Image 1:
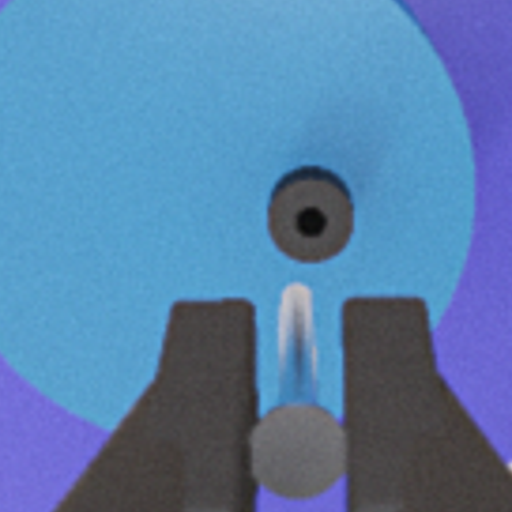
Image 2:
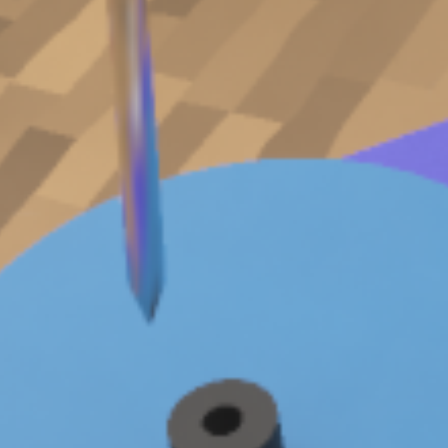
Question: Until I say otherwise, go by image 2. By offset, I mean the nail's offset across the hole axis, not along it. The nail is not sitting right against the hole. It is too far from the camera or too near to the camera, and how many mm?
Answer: Too far from the camera, by 2.5 mm.

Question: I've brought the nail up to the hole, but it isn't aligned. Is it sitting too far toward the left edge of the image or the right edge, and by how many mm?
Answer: The left edge, 4.7 mm

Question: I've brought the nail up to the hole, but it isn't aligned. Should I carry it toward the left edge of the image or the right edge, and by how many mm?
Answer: The right edge, 4.7 mm

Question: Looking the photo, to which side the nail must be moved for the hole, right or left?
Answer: Right

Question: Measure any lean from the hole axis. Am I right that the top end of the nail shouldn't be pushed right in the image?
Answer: Yes
